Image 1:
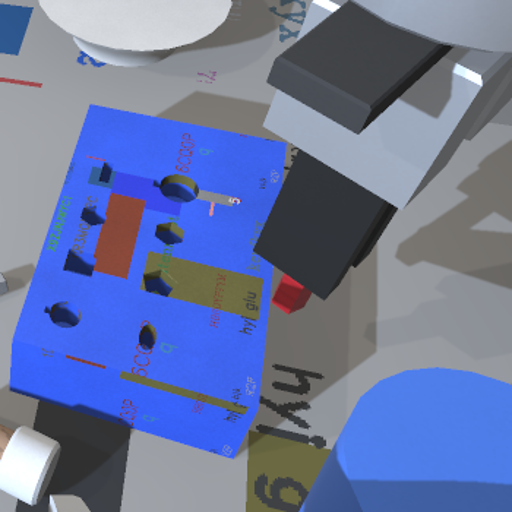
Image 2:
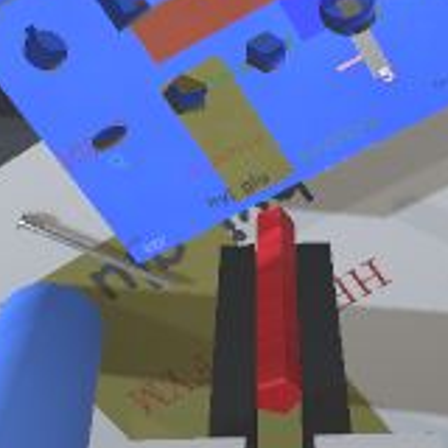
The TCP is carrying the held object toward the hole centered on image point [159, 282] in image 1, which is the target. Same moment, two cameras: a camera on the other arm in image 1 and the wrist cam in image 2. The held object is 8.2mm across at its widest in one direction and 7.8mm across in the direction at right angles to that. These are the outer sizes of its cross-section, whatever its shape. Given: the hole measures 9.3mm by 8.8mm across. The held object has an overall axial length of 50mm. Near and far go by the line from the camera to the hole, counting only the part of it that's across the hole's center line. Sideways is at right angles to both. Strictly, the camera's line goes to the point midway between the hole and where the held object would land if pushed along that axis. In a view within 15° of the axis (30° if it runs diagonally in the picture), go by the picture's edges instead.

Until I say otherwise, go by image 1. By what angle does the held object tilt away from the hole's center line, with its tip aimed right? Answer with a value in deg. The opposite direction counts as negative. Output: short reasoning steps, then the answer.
Tip at (286, 301)
10 mm back along its center line: (297, 281)
If it were straight, that would be at (296, 279)
The difference has a component of 1.4 px right
At about 4.28 px/mm, that's 1.4 / 4.28 = 0.3 mm
Its rear end leans asin(0.3 / 10) = 2° that way, so its tip points left
=> -2

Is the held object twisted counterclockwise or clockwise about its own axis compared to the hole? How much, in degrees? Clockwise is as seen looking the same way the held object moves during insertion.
Clockwise, 29°
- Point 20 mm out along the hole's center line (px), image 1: (170, 238)
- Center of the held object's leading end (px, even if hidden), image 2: (273, 221)
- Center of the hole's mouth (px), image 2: (186, 96)
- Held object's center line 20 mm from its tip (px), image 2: (275, 281)
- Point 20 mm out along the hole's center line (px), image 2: (179, 142)
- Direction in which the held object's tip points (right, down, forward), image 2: [-0.02, -0.44, 0.90]
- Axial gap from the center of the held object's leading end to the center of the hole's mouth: 3.8 mm
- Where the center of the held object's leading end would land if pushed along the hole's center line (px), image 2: (273, 211)
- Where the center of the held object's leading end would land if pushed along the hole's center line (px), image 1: (282, 309)

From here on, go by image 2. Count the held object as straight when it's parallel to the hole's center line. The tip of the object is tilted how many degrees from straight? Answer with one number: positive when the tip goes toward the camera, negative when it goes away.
+2°

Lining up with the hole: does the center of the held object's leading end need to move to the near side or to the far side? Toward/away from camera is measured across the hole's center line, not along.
Near side

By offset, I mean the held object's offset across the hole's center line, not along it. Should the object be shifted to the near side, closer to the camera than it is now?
Yes

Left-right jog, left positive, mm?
19.1 mm

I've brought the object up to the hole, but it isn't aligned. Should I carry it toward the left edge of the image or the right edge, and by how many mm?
The left edge, 19.1 mm
